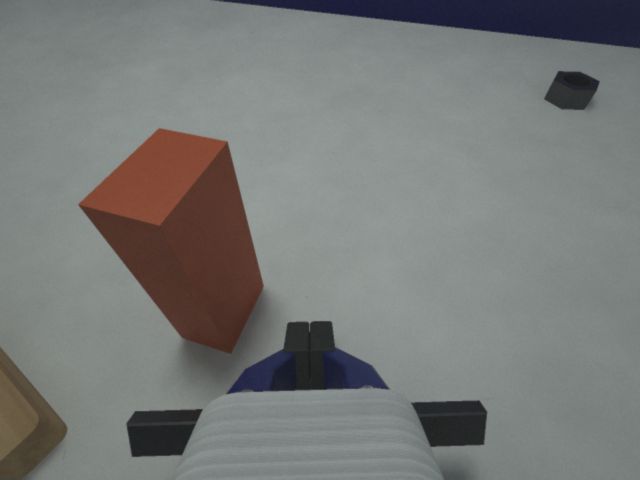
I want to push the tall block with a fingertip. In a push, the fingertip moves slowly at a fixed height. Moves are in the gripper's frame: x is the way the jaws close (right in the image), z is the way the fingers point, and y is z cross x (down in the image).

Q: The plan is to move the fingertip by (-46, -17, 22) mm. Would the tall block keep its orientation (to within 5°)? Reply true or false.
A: false

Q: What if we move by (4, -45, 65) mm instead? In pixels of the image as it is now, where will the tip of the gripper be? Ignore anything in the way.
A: (316, 217)
